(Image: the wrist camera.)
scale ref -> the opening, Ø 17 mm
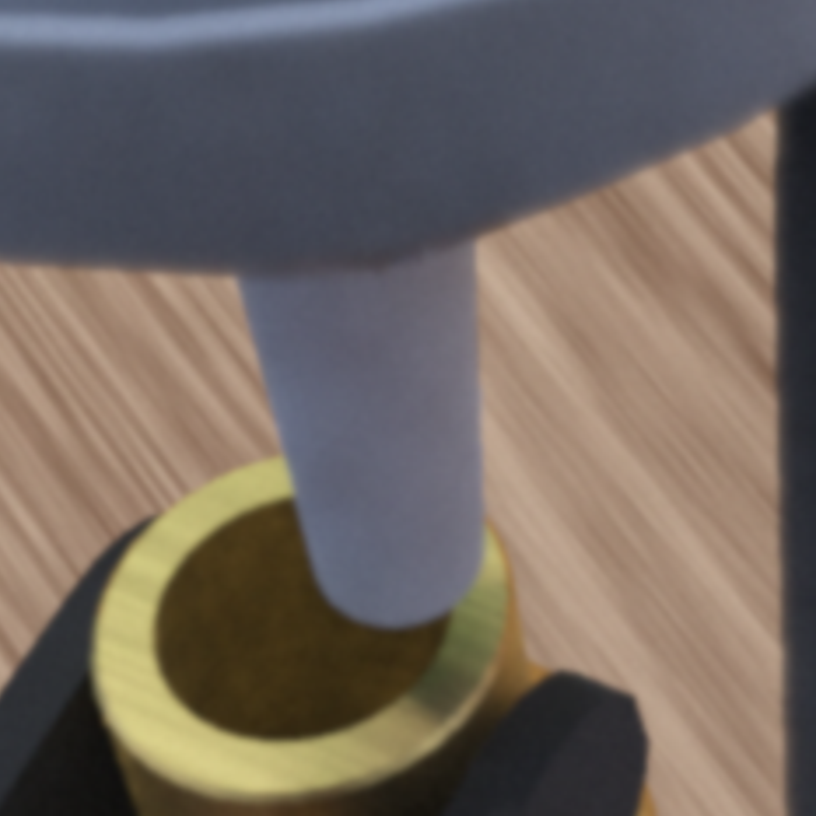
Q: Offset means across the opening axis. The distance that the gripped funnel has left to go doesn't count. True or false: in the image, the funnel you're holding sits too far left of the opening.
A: False

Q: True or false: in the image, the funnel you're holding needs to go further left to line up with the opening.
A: True

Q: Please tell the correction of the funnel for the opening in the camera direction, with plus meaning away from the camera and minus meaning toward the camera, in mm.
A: +2.1 mm

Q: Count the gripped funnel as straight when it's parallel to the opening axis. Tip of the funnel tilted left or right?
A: Left

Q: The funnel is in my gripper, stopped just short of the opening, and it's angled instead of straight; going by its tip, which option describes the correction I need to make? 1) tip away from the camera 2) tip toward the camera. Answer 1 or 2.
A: 2

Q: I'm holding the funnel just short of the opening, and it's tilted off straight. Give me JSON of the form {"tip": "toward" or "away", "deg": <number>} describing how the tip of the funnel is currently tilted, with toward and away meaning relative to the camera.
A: {"tip": "away", "deg": 9}

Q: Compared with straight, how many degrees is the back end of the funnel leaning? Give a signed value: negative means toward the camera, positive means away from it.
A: -9°
